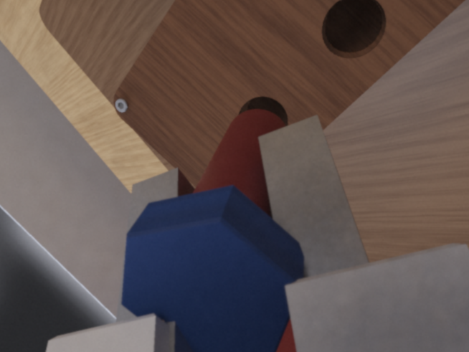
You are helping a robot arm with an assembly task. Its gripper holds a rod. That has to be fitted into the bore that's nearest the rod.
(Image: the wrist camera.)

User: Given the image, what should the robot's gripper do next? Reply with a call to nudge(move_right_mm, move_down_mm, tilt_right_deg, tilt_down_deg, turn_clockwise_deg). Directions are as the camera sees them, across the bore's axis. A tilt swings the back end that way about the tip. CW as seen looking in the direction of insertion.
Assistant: nudge(-4.3, 3.6, -5, -4, 0)
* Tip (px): (257, 138)
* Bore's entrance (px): (262, 121)
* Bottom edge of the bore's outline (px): (260, 145)
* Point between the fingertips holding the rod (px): (234, 177)
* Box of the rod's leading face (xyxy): [226, 109, 288, 166]
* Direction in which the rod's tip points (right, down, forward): [0.28, -0.47, 0.84]
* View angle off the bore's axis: 18.0 degrees
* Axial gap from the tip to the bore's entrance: 31.8 mm
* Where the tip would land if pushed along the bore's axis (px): (274, 113)
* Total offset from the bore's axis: 5.6 mm
